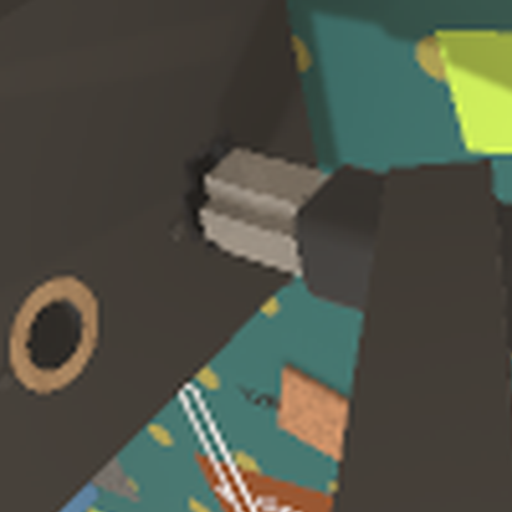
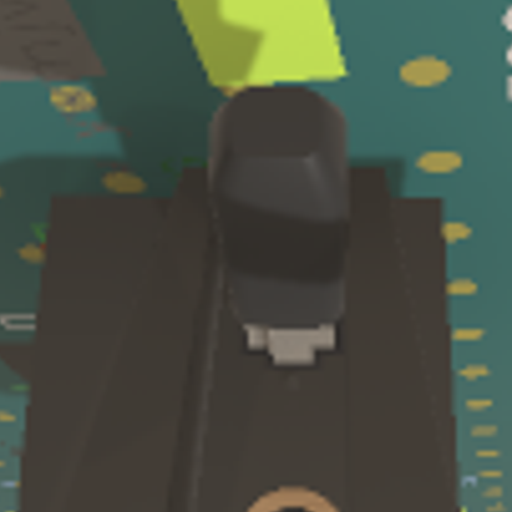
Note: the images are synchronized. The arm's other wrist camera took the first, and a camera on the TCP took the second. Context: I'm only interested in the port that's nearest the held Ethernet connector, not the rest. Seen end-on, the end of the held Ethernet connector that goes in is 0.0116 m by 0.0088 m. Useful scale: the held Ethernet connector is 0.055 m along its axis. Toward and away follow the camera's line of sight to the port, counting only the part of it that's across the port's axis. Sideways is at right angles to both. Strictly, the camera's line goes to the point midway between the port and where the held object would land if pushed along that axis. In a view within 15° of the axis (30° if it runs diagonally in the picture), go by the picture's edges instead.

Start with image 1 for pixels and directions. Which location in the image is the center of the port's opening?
(218, 190)
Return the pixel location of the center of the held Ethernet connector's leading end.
(228, 199)
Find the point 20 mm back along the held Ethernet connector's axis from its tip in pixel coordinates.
(363, 239)
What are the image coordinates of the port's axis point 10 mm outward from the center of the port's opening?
(281, 209)
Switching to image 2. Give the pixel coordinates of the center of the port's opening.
(293, 324)
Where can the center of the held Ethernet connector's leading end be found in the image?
(292, 325)
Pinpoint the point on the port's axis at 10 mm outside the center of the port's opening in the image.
(290, 297)
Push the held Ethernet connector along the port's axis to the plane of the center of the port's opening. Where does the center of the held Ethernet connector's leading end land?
(293, 331)
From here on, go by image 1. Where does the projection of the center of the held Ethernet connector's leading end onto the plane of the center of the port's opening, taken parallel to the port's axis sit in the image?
(213, 195)
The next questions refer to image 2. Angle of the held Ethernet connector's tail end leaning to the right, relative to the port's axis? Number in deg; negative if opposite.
1
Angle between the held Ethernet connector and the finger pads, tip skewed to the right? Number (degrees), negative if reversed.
-1
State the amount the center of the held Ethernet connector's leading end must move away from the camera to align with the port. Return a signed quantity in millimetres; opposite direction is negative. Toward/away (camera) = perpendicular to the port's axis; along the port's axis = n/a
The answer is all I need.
1.1
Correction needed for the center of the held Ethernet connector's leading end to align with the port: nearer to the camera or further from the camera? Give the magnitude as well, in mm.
Further, 1.1 mm
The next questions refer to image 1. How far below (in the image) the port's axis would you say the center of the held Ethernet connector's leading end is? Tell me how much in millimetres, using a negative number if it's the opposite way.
0.7
